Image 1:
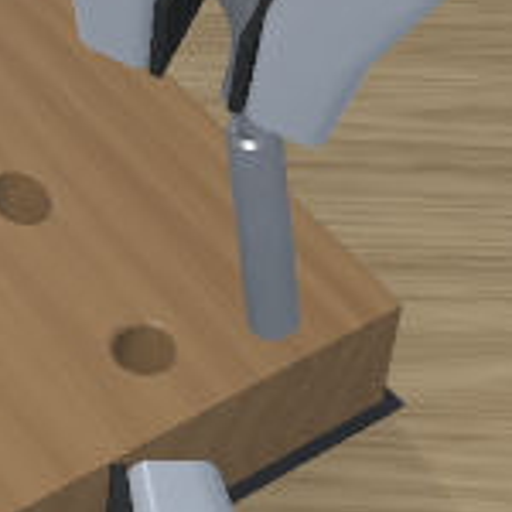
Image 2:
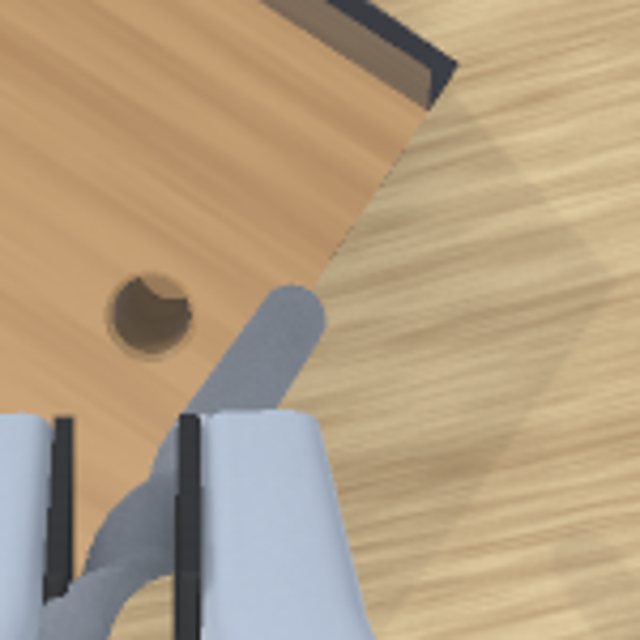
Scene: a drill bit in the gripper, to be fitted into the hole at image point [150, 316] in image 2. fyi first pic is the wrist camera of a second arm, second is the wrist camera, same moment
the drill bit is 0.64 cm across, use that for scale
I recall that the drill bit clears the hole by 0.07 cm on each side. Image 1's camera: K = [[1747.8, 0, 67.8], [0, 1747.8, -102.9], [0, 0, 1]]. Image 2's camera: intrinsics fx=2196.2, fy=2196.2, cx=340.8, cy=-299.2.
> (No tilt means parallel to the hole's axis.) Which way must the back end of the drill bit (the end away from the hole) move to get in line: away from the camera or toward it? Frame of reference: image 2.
Toward it
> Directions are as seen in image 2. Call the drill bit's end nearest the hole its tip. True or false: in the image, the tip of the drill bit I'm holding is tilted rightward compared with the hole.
True
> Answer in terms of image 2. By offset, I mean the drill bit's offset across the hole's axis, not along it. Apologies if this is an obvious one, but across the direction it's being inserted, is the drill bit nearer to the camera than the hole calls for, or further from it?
nearer
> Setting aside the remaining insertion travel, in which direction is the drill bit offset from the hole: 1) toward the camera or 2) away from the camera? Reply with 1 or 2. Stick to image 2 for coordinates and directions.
1
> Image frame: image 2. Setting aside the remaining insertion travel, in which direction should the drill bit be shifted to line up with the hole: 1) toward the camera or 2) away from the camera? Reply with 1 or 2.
2
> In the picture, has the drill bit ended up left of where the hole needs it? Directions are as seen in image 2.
No
